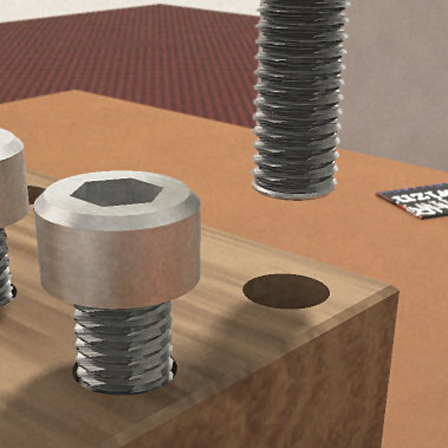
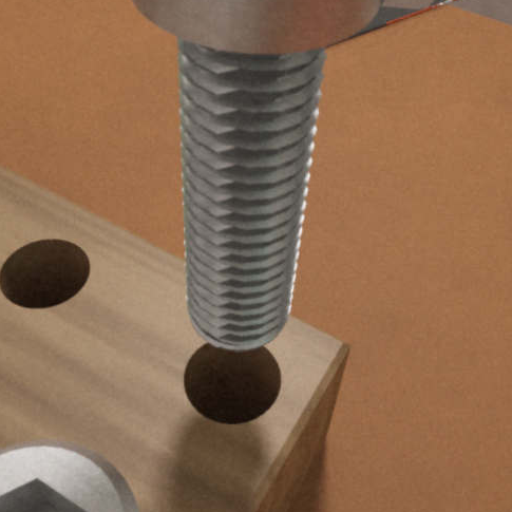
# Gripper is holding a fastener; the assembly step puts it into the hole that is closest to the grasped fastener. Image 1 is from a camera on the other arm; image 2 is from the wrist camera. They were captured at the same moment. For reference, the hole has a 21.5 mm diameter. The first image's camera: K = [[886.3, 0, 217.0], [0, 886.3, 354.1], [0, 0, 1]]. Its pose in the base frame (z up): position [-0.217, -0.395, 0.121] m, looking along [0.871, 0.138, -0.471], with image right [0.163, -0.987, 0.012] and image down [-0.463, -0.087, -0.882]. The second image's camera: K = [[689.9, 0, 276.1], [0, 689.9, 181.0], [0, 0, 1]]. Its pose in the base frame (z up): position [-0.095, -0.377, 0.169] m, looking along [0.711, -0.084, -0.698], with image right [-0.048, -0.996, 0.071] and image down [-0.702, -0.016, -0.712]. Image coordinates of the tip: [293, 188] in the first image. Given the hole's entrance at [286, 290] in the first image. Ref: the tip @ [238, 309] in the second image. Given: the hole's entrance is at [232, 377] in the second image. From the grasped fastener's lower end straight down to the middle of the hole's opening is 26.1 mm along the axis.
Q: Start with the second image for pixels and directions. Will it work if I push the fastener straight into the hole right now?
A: Yes. It's lined up and straight, so guide it straight in.
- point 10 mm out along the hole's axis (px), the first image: [288, 252]
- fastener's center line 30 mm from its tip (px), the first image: [300, 53]
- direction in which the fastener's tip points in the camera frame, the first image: [-0.01, 0.88, 0.47]
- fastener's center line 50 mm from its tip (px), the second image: [249, 105]
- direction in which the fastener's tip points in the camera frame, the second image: [-0.07, 0.71, 0.70]
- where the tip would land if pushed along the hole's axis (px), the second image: [234, 378]
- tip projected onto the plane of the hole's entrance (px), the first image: [287, 291]
